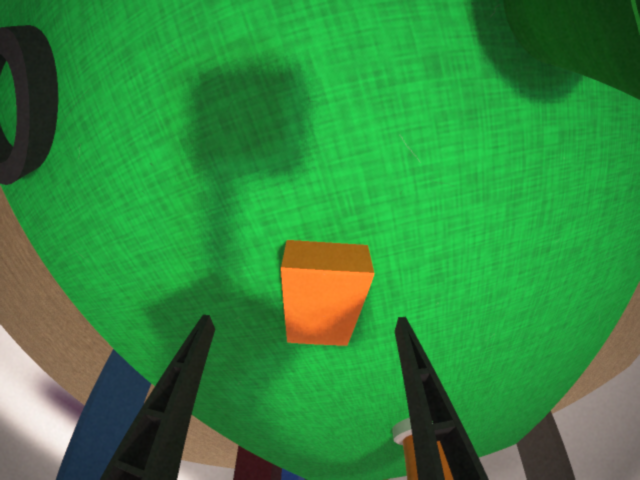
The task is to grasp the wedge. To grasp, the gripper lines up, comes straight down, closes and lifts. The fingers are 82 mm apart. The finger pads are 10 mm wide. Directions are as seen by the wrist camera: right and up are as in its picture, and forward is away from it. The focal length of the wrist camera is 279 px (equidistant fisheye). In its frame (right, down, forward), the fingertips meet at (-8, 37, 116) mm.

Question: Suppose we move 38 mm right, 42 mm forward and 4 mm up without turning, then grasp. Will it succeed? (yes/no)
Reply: no

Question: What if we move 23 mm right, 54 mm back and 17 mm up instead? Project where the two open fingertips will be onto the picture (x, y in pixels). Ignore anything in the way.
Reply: (213, 325) and (523, 314)

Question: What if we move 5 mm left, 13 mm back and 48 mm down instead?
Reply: (206, 422) and (384, 430)

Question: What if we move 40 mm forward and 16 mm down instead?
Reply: (238, 329) and (376, 331)

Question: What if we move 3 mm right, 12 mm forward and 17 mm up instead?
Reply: (224, 281) and (395, 281)

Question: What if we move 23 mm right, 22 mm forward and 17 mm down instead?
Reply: (271, 344) and (424, 340)
